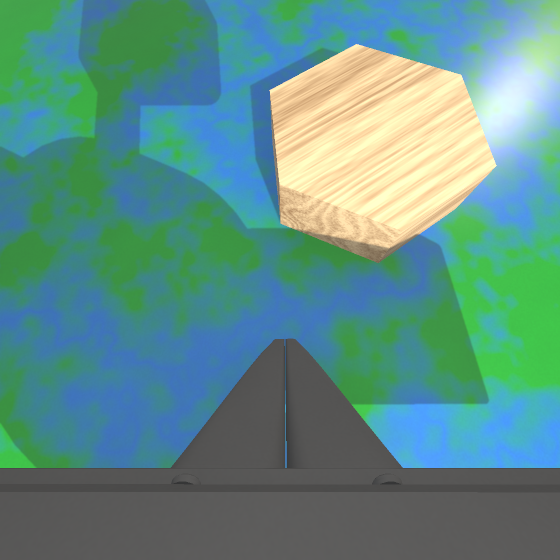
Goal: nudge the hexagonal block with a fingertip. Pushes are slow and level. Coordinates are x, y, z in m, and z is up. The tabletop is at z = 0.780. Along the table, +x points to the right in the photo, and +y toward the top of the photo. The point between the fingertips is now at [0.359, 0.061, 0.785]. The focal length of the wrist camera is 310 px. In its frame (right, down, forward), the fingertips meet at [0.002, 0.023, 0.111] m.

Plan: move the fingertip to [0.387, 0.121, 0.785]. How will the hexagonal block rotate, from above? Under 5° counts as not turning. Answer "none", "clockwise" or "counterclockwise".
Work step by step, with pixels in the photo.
The push goes from [285, 343] to [349, 197].
In the photo, it goes mostly up.
The center of mass is at [367, 152]. Projected to the push's height, it's at [362, 165].
The push's line passes through the center of mass.
Pushing up, through the center of mass, slides it with almost no turn.
Answer: none
